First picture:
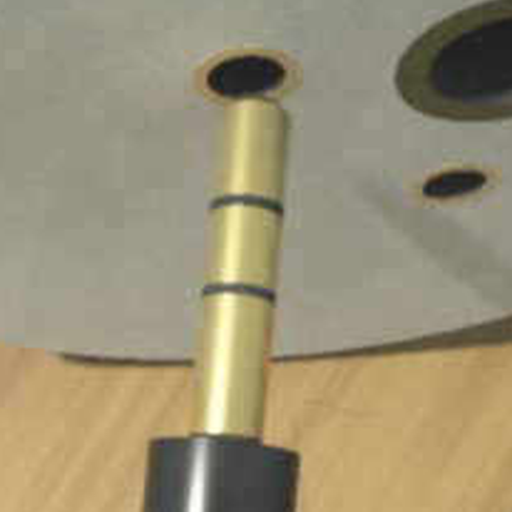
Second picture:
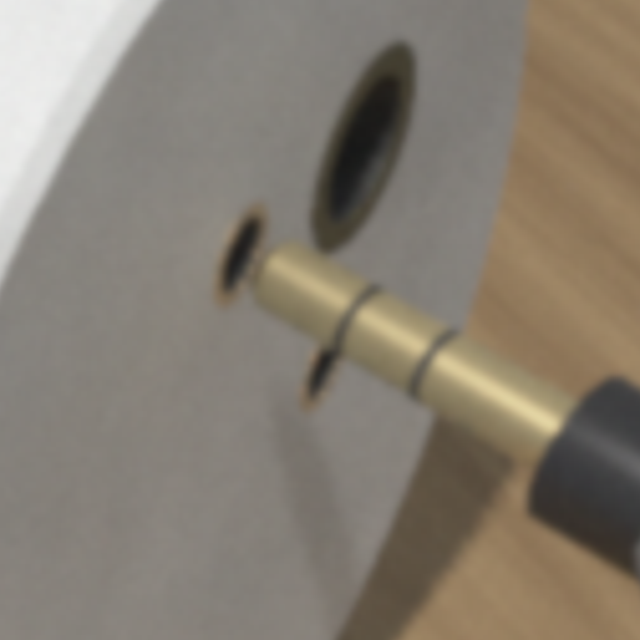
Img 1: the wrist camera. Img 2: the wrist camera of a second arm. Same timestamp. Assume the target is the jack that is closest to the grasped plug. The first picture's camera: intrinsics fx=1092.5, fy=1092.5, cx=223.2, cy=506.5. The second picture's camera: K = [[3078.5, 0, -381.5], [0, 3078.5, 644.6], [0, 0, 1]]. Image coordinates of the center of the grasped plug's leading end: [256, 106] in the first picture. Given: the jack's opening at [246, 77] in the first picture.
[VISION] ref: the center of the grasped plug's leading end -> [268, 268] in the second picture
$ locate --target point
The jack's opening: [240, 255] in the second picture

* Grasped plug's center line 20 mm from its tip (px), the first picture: [235, 333]
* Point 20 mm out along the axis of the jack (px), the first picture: [261, 298]
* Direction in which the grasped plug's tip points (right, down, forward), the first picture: [0.09, -0.99, 0.08]
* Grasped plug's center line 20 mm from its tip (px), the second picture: [469, 385]
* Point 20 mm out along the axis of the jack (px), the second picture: [464, 336]
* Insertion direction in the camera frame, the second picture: [-0.80, -0.38, 0.47]
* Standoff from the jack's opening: 2.3 mm
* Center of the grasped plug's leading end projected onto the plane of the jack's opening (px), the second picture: [244, 259]
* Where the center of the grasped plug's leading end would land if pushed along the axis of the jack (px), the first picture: [255, 82]

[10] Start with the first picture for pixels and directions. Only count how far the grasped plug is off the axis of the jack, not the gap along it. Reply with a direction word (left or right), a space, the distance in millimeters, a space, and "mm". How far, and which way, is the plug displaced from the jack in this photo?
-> right 0.7 mm

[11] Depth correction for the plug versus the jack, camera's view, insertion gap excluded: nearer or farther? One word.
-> nearer

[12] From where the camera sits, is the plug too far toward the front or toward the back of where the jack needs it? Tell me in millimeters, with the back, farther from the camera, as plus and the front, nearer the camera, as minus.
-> +0.8 mm

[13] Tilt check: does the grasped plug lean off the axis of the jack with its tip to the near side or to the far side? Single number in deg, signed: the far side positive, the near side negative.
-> -5

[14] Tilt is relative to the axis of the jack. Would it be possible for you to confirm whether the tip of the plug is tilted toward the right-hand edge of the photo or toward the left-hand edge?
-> It is tilted toward the right-hand edge.

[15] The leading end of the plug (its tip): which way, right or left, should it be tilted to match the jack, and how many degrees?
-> Left, 9°

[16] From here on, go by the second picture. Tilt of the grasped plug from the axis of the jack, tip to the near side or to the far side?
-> Far side
